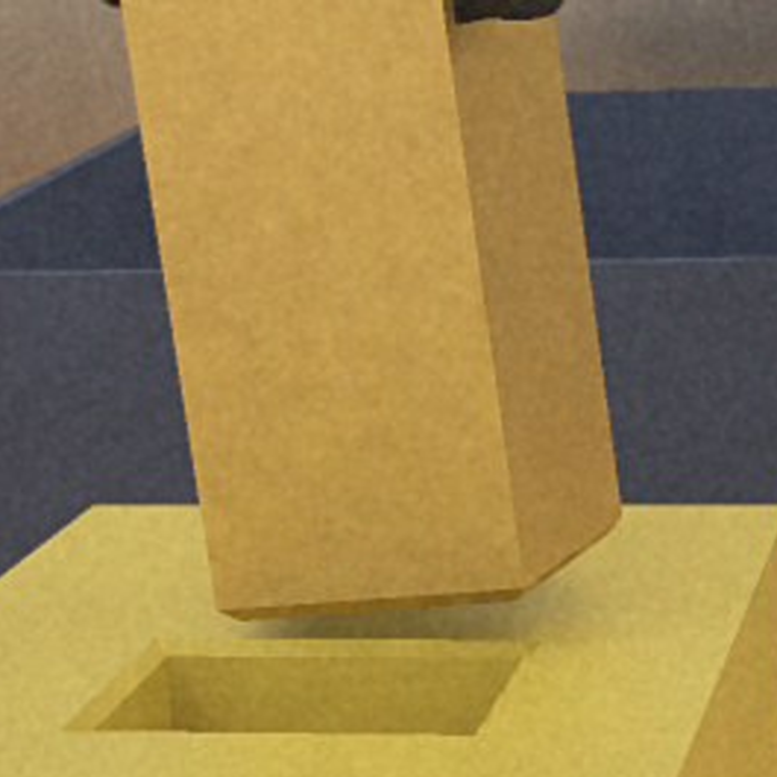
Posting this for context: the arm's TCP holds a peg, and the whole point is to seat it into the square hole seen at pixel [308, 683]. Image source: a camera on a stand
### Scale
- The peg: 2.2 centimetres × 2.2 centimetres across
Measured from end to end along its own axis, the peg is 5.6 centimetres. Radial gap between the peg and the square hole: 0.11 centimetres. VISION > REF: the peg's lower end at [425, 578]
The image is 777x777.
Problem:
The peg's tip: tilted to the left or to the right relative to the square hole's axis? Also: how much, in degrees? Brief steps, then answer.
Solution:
Tip at [425, 578]
30 mm back along its center line: [362, 144]
If it were straight, that would be at [412, 140]
The difference has a component of 50.4 px to the left
At about 14.9 px/mm, that's 50.4 / 14.9 = 3.4 mm
Its top leans asin(3.4 / 30) = 7° that way, so its tip points to the right
Final answer: 7 degrees right
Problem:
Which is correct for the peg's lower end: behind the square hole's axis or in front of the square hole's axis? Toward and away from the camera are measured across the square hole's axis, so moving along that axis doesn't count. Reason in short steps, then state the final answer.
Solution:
Tip at [425, 578], square hole at [308, 683]
Gap along the axis ≈ 2.5 mm
Pushed straight in, it lands at [426, 613]
Its miss has a component of 66.4 px away from the viewer
Scale that way ≈ 3.27 px/mm
Offset = 66.4 / 3.27 = 20.3 mm
Final answer: Behind
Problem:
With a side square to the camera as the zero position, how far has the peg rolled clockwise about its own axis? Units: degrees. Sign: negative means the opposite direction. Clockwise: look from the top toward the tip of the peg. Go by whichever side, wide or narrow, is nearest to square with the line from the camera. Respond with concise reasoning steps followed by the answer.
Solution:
Across its tip, its midline runs from [293, 588] to [562, 568]
Square to the camera, that would run from [283, 599] to [568, 557]
So it's rolled about 21° clockwise
Final answer: 21
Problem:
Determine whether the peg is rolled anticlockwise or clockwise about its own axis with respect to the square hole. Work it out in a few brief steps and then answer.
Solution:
Across its tip, its midline runs from [293, 588] to [562, 568]
Matched to the square hole, that would run from [286, 594] to [567, 562]
So it's rolled about 10° clockwise
Final answer: Clockwise
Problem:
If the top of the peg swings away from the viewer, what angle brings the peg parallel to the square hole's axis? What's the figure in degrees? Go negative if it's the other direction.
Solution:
-1
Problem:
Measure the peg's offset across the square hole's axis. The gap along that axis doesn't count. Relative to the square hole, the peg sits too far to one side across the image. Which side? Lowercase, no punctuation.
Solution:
right
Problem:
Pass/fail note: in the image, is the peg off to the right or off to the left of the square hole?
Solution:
Off to the right
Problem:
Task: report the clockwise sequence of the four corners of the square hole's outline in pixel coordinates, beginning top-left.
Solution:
[79, 727], [167, 641], [523, 643], [467, 731]
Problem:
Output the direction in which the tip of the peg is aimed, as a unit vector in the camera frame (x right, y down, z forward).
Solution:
[0.15, 0.97, 0.21]
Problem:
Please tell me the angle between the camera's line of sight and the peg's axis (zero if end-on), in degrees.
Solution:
79
